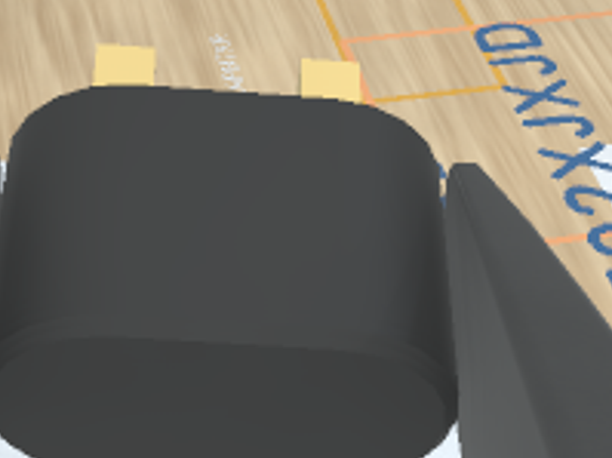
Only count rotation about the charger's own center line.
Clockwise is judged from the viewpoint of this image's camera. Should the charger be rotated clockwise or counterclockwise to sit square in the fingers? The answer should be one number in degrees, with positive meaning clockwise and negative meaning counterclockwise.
-3
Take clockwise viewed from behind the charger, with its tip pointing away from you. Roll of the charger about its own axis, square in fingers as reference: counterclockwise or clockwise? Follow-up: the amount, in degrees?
clockwise, 3 deg
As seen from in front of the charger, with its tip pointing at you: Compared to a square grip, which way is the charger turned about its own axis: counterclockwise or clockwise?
counterclockwise
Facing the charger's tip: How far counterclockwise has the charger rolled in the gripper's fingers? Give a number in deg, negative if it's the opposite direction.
3
